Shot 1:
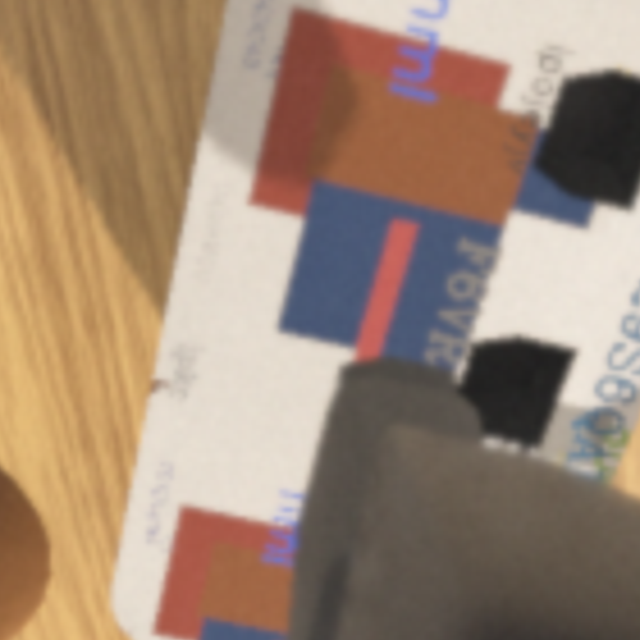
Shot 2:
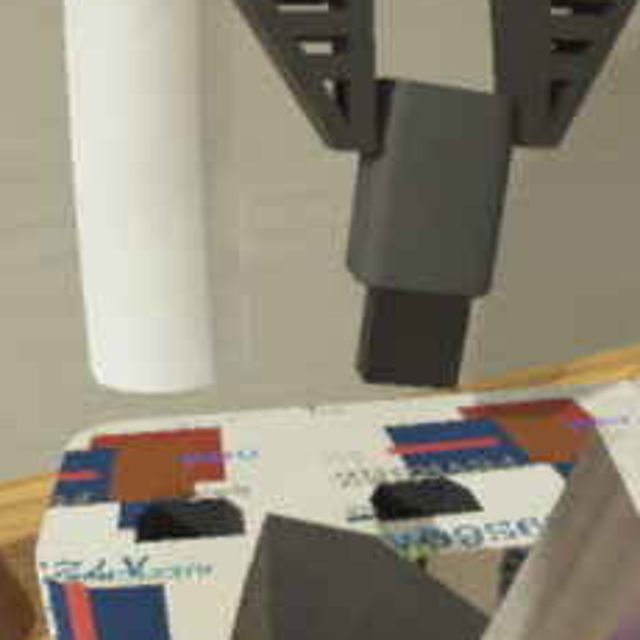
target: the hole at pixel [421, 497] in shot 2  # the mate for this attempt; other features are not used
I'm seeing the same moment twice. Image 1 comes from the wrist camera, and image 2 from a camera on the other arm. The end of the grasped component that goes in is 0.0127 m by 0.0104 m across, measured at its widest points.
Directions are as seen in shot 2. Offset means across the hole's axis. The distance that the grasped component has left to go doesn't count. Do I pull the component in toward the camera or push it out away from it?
Pull it in toward the camera, 13.6 mm.
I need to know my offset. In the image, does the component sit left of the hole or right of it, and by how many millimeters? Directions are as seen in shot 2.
Left of it, 2.8 mm
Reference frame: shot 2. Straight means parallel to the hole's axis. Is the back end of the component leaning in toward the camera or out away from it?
away
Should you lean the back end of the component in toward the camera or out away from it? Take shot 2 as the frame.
toward
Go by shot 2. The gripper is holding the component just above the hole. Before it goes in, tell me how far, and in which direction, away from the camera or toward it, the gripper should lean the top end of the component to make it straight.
1.7 degrees, toward the camera
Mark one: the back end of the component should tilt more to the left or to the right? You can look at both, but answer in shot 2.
left
